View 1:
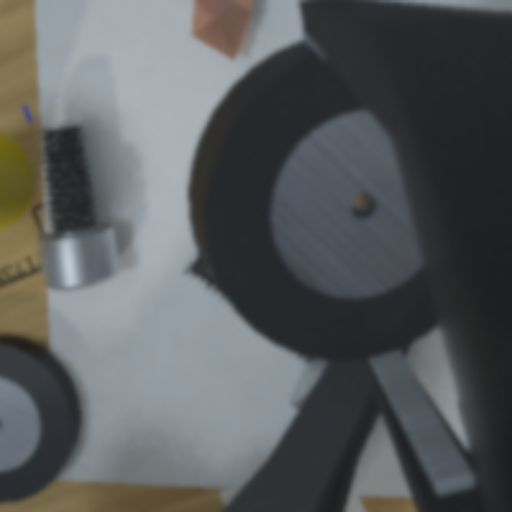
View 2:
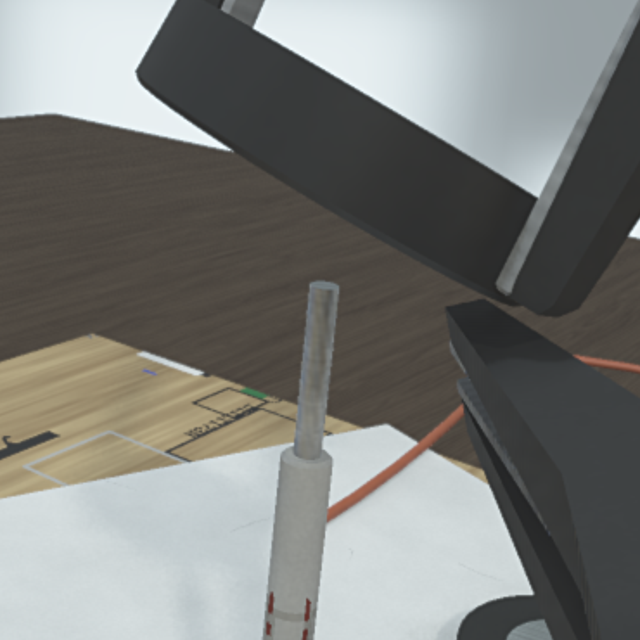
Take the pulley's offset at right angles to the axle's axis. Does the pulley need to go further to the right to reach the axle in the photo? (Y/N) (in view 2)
Y
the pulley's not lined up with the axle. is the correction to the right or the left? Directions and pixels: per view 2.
to the right
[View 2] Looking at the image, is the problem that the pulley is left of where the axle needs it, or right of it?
It's left of it.
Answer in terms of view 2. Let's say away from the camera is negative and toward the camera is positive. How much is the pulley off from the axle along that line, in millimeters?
+16.8 mm
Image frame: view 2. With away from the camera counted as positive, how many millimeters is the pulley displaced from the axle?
-16.8 mm
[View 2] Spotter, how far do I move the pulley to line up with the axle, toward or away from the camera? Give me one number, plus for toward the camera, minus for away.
-16.8 mm
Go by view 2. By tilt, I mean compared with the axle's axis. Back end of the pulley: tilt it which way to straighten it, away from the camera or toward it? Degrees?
Toward the camera, 7°
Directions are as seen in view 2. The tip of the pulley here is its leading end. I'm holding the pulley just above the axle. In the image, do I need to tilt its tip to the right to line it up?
Yes
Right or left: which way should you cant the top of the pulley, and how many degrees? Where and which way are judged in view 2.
Left, 25 degrees
